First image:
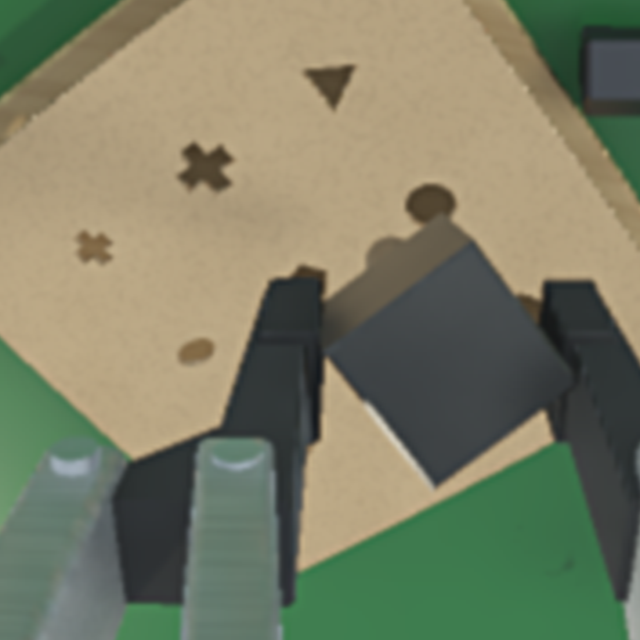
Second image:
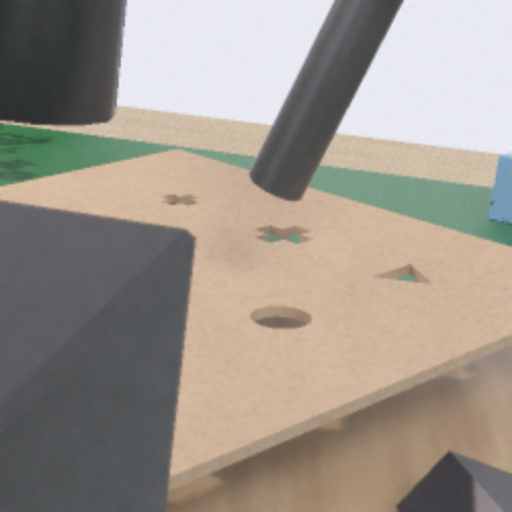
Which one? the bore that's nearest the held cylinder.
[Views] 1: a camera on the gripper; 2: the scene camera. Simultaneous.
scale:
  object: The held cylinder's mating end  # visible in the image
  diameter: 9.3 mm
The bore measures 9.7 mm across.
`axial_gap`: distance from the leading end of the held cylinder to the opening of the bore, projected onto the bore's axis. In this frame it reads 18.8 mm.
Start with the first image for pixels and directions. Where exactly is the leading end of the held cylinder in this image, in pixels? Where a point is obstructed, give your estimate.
(391, 262)

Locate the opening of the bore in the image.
(430, 206)

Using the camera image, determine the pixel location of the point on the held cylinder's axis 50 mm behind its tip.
(426, 322)

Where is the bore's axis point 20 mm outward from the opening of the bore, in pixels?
(436, 263)

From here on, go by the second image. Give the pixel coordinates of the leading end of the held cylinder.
(274, 188)

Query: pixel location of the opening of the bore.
(281, 317)

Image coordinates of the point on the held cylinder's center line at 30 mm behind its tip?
(361, 14)

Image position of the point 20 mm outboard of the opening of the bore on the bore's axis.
(287, 194)

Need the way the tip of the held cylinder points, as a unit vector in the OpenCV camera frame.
[-0.40, 0.85, 0.34]

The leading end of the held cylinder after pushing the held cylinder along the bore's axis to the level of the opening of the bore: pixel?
(269, 299)

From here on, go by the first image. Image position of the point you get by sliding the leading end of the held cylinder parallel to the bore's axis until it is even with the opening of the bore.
(389, 208)

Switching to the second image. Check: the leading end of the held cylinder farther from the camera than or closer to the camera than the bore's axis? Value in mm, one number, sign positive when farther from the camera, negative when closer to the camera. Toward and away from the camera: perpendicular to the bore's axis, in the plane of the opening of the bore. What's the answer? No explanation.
7.3

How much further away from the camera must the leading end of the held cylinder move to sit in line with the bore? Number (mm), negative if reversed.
-7.3

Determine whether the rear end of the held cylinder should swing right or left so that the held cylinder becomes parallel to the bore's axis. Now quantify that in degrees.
Left, 23°

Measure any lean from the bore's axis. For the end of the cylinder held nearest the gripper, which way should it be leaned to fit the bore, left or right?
left
